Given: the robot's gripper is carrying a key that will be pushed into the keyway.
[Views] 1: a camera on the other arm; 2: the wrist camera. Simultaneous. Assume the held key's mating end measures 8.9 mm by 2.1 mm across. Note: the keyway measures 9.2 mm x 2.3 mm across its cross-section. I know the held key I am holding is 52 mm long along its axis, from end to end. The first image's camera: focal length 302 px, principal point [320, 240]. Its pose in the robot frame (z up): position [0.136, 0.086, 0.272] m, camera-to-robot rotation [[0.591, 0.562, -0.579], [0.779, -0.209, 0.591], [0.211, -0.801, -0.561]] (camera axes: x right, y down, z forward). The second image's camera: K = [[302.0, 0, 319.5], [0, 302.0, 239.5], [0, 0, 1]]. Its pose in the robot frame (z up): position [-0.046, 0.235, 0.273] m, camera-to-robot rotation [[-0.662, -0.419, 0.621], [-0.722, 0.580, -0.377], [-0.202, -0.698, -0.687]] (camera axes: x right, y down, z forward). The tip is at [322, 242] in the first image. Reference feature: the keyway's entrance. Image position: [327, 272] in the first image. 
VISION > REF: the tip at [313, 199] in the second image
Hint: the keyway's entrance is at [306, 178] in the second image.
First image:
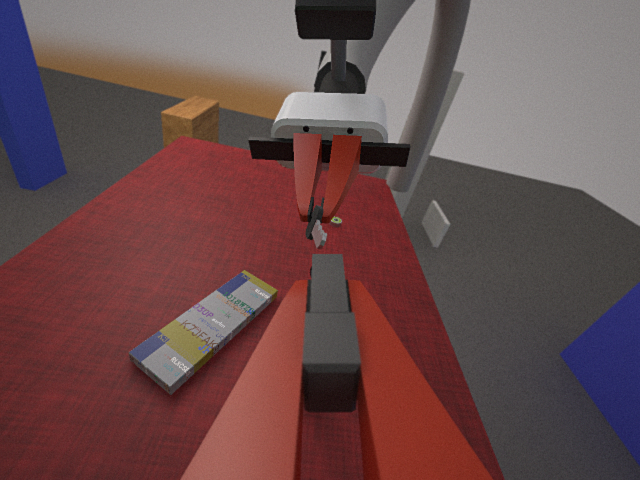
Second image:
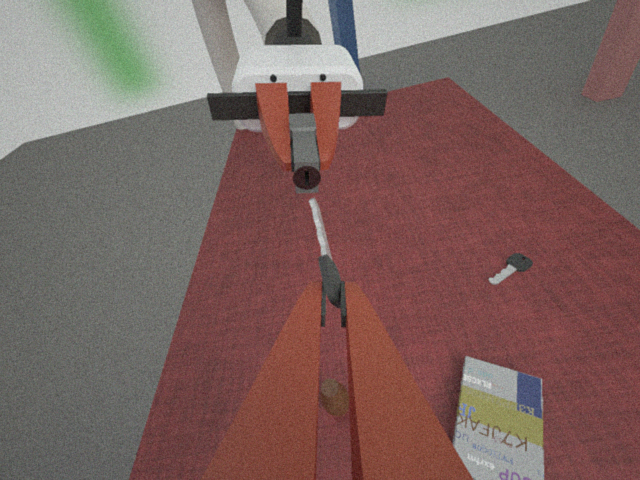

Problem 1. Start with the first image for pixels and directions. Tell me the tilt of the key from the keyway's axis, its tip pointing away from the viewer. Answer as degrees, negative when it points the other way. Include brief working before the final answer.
Tip at [322, 242]
50 mm back along its center line: [312, 219]
If it were straight, that would be at [322, 199]
The difference has a component of 17.8 px away from the viewer
At about 1.43 px/mm, that's 17.8 / 1.43 = 12.4 mm
Its rear end leans asin(12.4 / 50) = 14° that way, so its tip points toward the viewer
Answer: -14
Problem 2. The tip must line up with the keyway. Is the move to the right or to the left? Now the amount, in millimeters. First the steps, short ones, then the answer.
Tip at [322, 242], keyway at [327, 272]
Gap along the axis ≈ 20.6 mm
Pushed straight in, it lands at [323, 268]
Its miss has a component of 3.8 px to the left
Scale that way ≈ 2.34 px/mm
Offset = 3.8 / 2.34 = 1.6 mm
Answer: Right, 1.6 mm
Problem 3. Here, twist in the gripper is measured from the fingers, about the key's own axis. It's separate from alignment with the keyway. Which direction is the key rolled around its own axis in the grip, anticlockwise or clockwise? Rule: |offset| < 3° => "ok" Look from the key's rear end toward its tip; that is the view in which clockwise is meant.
Anticlockwise
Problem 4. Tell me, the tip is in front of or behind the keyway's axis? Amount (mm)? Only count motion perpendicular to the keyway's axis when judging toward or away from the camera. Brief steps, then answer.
The first image: tip at [322, 242], keyway at [327, 272]
The second image: tip at [313, 199], keyway at [306, 178]
Let g be the gap along the axis, d the offset away from the first image's camera, and s the offset to the right in the first image
s ≈ -1.6 mm
In the first image it looks 14.4 mm out along the axis: 0.62 g - 0.79 d - 0.01 s = 14.4
In the second image it looks 10.2 mm out along the axis: 0.57 g + 0.82 d - 0.08 s = 10.2
Solving: g = 20.6 mm, d = -2.0 mm
Answer: In front, 2.0 mm
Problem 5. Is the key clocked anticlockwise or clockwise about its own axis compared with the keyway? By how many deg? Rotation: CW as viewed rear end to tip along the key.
Anticlockwise, 22°
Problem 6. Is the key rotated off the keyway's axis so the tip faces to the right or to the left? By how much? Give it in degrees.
Right, 7°
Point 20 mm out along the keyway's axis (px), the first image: [326, 247]
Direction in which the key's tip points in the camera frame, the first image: [0.12, 0.29, -0.95]
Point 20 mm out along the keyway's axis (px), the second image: [309, 202]
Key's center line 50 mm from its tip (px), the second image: [337, 301]
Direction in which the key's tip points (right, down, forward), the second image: [-0.20, -0.86, 0.47]
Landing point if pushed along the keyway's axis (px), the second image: [310, 174]
